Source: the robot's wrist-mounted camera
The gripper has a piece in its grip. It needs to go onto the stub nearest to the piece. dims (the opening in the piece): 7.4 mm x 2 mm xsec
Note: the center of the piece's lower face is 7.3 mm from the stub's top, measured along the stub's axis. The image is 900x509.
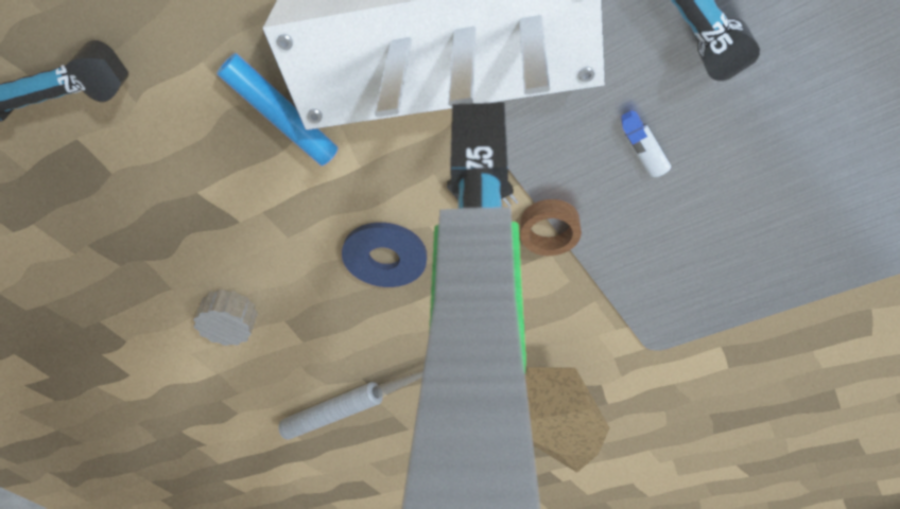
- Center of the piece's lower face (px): x=478, y=115
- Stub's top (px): x=460, y=102
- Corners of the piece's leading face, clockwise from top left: x=451, y=103, x=505, y=100, x=505, y=126, x=453, y=128
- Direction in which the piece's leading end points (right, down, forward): [0.02, -0.78, 0.62]
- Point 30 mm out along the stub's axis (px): x=456, y=170
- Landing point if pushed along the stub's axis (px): x=479, y=99

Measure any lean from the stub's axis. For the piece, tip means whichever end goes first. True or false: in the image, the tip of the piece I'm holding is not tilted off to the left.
False

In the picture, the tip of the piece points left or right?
left

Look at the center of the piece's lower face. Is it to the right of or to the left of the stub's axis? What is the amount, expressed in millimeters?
5.1 mm right

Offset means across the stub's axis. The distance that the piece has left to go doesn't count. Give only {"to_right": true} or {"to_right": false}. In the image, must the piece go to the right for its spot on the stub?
{"to_right": false}

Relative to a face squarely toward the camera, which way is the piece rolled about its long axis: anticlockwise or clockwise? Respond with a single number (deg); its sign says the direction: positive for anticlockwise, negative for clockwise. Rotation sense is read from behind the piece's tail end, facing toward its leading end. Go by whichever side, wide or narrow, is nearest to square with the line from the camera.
+2

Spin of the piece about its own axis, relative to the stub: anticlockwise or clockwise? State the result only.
Clockwise

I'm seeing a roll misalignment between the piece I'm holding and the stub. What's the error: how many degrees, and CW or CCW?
8° CW

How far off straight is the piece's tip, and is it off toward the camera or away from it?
6°, toward the camera
